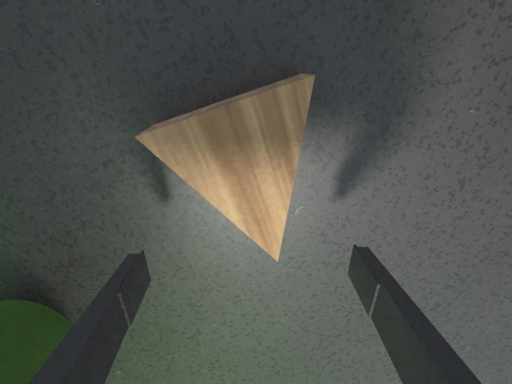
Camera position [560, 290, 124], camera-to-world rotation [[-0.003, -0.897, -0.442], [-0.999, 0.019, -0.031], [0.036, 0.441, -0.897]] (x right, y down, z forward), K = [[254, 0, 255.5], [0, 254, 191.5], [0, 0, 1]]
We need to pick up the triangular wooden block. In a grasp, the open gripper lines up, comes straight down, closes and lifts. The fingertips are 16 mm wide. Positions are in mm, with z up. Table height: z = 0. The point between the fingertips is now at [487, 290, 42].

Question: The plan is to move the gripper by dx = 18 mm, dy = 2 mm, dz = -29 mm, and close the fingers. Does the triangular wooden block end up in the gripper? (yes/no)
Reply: yes
